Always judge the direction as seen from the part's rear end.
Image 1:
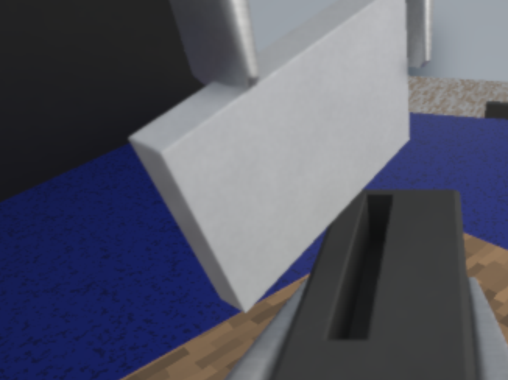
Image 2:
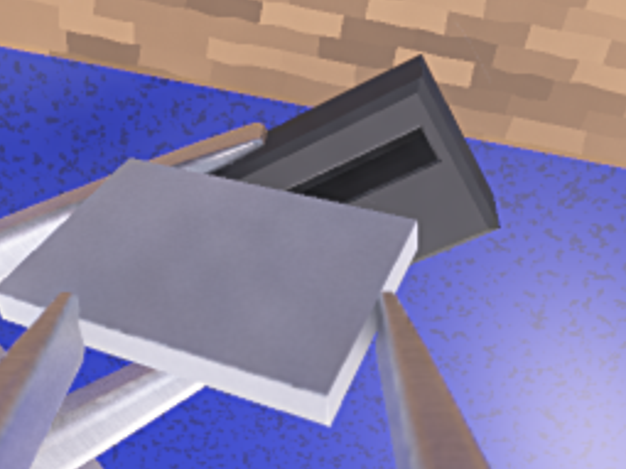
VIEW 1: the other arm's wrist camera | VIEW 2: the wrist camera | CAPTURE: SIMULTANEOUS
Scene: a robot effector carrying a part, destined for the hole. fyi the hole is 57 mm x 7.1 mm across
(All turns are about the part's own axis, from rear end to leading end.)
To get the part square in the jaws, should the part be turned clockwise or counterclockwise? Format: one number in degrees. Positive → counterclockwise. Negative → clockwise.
-3.6

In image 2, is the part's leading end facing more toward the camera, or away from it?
Away
